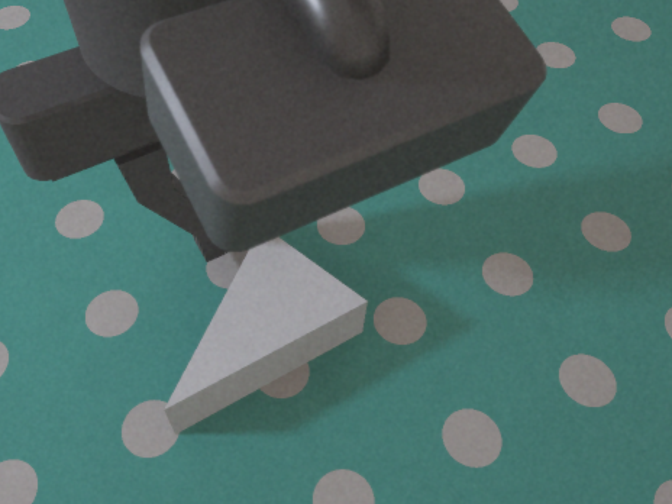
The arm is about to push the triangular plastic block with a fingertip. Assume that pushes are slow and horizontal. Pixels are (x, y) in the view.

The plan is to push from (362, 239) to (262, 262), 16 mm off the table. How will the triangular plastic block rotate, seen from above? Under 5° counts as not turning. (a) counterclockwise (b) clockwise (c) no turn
a
